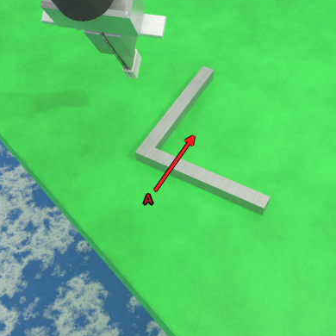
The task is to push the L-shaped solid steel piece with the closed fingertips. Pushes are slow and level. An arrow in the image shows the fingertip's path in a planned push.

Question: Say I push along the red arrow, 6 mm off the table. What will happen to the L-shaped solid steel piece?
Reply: It slides along with almost no turn.
